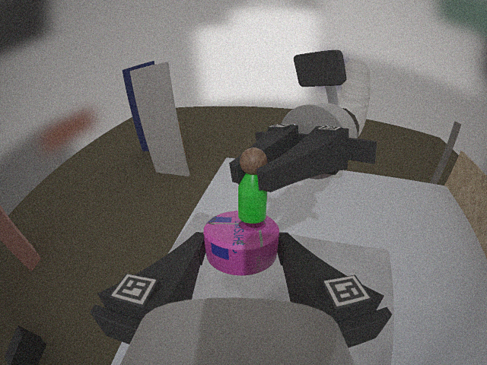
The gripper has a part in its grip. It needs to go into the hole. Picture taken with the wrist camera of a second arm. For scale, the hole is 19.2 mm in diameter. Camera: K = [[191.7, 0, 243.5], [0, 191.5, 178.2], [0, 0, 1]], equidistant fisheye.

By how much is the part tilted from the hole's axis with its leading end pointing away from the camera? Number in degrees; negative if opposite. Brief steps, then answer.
If it were straight, the part would be seen about 63° from end-on
It's seen about 60° from end-on
Its tail end leans 63 - 60 = 3° toward the camera, so its leading end points away from the camera
Answer: 3
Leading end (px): (252, 216)
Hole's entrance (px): (252, 224)
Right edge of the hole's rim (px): (265, 224)
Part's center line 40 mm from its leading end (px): (253, 158)
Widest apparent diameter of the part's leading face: 26 px
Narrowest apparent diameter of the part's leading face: 13 px
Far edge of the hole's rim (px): (252, 217)
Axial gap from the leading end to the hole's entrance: 6.5 mm
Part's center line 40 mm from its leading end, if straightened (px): (252, 157)
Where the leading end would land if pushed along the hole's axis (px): (251, 225)
